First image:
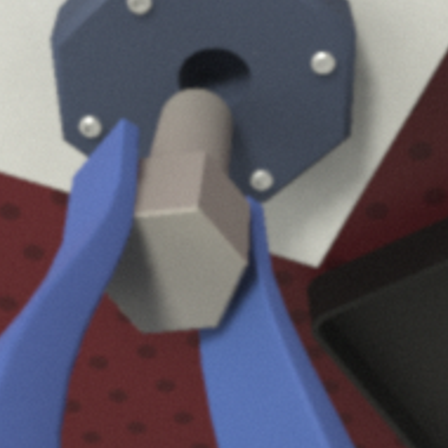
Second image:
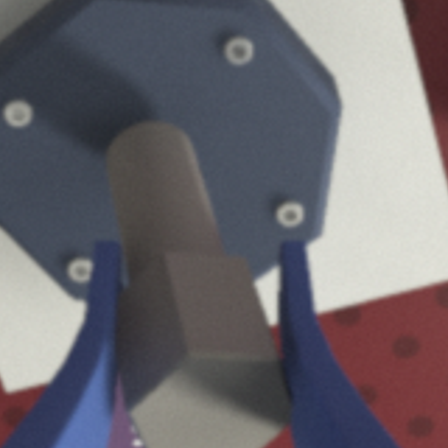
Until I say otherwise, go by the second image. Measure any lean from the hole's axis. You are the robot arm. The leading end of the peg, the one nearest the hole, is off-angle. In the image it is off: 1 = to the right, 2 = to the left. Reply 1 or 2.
2

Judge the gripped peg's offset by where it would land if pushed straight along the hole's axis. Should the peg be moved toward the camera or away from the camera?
away from the camera

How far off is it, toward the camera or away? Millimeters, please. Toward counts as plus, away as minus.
+7.2 mm

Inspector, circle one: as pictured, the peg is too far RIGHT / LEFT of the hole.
Left

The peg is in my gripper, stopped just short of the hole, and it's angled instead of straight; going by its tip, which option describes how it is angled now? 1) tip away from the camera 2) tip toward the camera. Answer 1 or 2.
2
